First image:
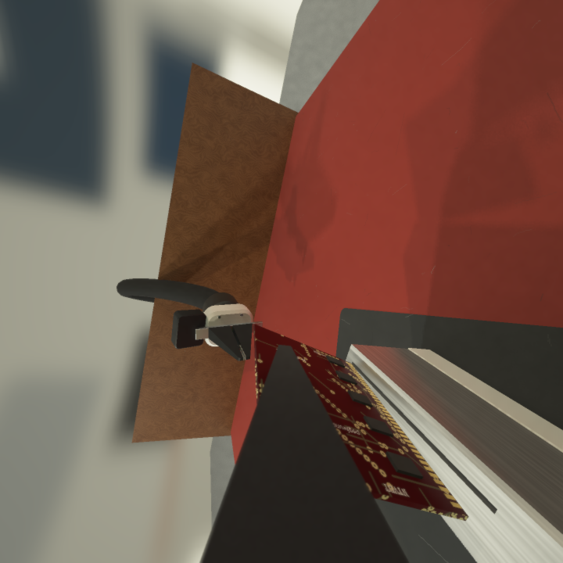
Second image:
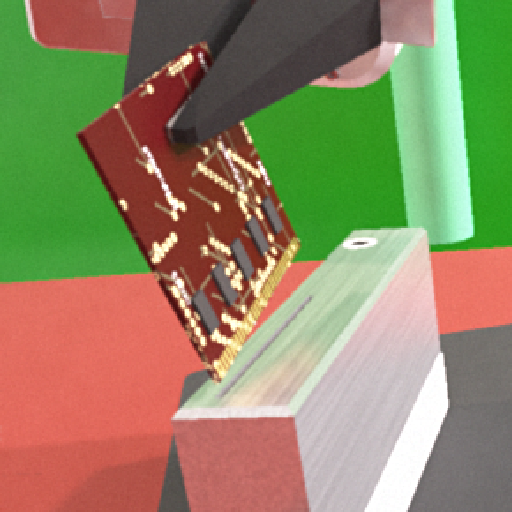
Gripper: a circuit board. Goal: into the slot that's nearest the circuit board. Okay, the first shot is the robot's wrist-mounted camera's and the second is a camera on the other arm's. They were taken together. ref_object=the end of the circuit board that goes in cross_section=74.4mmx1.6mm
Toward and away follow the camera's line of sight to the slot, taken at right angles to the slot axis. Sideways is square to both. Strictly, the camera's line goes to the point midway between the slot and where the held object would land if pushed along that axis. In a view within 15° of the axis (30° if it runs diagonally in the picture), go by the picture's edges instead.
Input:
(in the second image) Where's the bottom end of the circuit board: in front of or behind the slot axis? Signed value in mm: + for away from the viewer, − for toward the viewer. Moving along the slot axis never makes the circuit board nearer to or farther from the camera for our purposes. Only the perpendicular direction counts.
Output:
1

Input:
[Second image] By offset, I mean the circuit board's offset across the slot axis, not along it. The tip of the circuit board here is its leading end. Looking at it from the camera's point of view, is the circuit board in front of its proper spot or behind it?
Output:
behind

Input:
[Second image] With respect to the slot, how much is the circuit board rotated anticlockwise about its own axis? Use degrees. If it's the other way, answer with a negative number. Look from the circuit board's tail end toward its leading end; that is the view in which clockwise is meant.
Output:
0

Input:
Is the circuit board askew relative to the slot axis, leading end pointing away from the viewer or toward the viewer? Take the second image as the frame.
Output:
away

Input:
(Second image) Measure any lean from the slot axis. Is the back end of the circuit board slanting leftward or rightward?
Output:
It slants leftward.

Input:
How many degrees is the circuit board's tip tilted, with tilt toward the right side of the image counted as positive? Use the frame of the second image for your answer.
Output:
15°

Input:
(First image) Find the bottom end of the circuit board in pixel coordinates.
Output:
[387, 412]

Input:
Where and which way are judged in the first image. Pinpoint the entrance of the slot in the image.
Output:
[399, 412]

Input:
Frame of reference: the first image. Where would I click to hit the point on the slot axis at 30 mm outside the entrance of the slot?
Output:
[345, 415]

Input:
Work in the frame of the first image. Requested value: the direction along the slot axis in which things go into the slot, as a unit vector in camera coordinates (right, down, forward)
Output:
[0.92, 0.16, 0.34]

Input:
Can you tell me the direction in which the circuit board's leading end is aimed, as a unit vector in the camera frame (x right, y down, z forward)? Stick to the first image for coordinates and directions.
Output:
[0.89, 0.41, 0.22]

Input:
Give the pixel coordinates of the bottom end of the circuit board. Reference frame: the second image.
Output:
[263, 307]

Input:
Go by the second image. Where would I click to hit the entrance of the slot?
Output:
[271, 340]

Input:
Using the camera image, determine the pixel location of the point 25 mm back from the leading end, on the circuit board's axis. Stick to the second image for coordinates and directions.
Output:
[220, 223]

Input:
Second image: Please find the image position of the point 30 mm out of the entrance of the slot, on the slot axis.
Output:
[252, 230]

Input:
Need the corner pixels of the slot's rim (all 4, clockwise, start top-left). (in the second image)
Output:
[307, 296], [314, 296], [224, 395], [216, 395]

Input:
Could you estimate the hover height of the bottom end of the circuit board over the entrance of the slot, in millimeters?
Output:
9

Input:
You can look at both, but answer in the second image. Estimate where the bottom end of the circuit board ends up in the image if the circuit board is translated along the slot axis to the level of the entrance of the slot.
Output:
[268, 338]

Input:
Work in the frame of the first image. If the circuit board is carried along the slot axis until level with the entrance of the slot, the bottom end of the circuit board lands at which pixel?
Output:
[402, 412]
